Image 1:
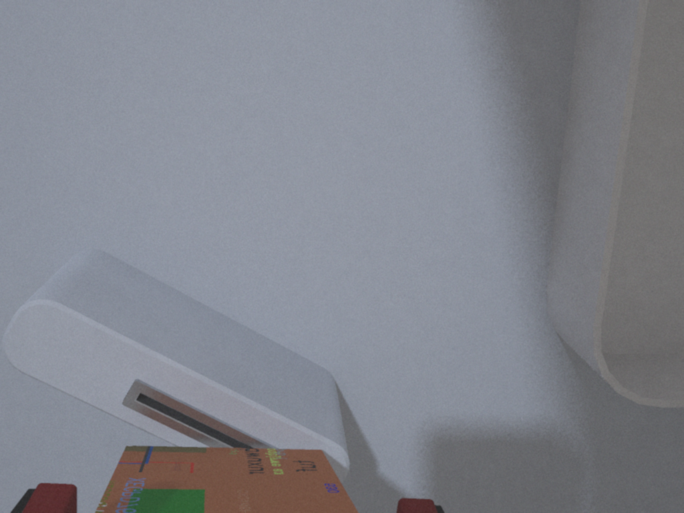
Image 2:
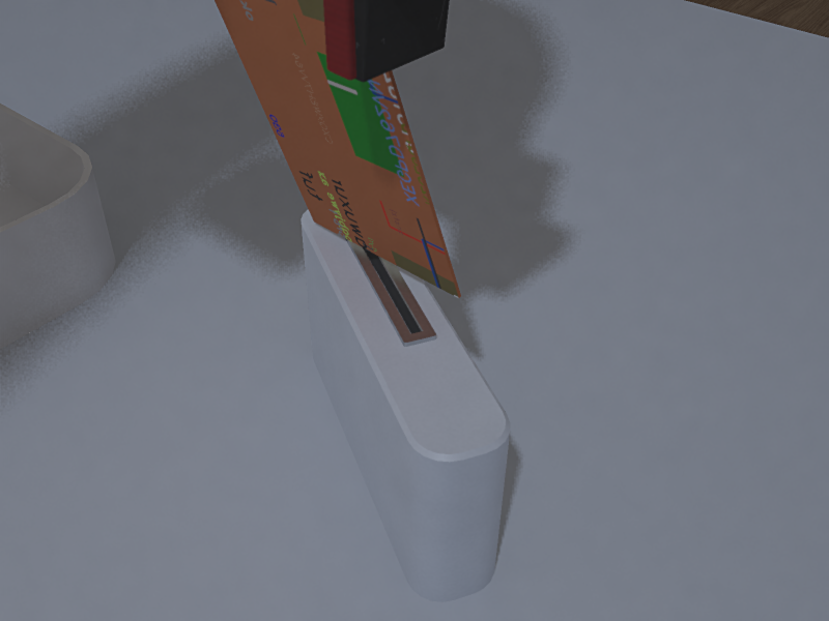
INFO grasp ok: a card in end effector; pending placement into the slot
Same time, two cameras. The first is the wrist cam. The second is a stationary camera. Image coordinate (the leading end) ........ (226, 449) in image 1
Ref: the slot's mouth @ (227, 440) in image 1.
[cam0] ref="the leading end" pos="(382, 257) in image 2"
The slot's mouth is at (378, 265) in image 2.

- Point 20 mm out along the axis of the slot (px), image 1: (222, 481)
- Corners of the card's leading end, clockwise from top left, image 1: (131, 445), (316, 449), (316, 452), (131, 448)
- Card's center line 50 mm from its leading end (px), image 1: (231, 511)
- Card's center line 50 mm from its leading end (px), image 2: (322, 101)
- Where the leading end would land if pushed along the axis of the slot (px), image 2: (383, 263)
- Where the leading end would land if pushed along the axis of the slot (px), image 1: (226, 445)
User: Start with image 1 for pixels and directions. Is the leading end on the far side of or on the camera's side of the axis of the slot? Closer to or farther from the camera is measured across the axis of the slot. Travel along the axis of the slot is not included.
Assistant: Far side
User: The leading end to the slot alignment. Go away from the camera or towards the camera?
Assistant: Towards
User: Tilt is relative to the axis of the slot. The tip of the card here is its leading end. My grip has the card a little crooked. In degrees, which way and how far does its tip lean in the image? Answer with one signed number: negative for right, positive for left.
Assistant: 3.1°
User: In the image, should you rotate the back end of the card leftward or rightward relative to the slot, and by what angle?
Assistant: Leftward, 3.1°
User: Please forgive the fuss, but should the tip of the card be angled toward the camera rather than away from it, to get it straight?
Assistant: Yes
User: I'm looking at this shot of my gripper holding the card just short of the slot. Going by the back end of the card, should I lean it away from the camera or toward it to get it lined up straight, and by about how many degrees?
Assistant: Away from the camera, 16.7°
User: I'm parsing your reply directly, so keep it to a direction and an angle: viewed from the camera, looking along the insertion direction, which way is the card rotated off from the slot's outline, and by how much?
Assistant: counterclockwise 25.5°
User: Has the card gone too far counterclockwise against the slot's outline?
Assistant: Yes
